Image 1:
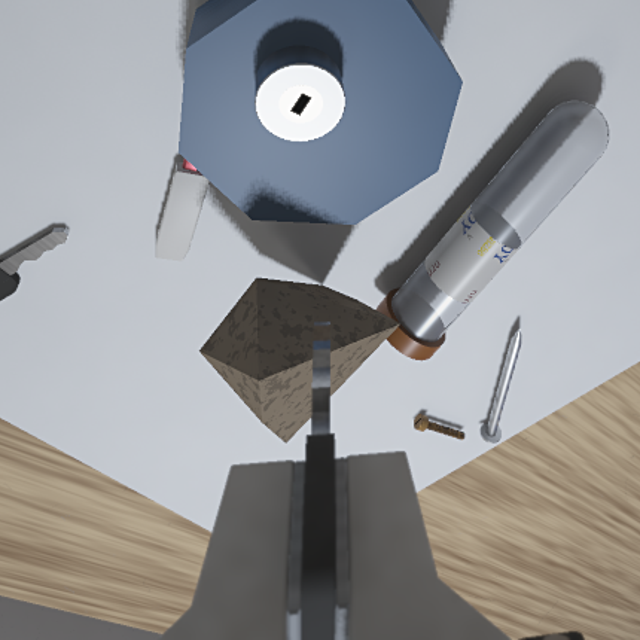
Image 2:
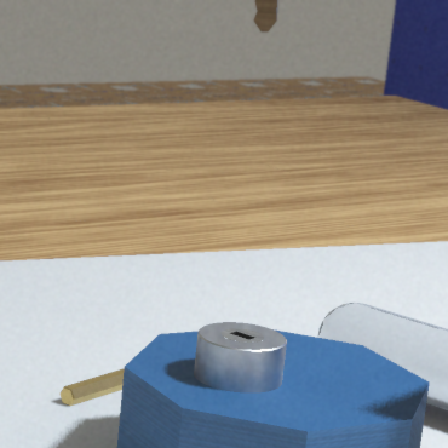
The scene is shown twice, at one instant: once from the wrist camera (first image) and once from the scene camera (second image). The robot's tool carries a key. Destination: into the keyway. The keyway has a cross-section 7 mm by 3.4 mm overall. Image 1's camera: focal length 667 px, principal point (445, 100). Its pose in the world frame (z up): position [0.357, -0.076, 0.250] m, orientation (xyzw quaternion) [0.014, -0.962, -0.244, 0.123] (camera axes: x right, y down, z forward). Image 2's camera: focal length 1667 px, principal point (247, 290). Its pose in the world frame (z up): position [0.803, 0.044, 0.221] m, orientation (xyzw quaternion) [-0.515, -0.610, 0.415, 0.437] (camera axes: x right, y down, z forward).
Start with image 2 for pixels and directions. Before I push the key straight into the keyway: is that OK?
Not yet. Swing the key's rear end 4° to the right and 4° further from the camera, pivoting on its tip. Roll it 31° clockwise, as seen from its rear end. Shift the key 3.1 mm to the right. Then guide it straight in.
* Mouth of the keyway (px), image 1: (301, 104)
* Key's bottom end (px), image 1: (321, 326)
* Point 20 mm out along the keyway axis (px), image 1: (304, 140)
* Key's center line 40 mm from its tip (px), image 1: (318, 565)
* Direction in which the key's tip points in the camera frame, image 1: [-0.16, -0.41, 0.90]
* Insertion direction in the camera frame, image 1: [-0.23, -0.47, 0.85]
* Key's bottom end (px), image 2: (264, 31)
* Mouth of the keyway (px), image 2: (242, 335)
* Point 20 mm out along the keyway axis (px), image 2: (250, 268)
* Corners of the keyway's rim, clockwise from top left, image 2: (229, 333), (236, 331), (255, 337), (248, 339)
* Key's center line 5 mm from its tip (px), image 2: (265, 12)
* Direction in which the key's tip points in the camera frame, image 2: [-0.03, 0.94, 0.34]
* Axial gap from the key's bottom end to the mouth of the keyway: 86.5 mm
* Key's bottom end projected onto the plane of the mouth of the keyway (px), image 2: (231, 334)
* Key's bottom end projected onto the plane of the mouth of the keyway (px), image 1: (300, 94)
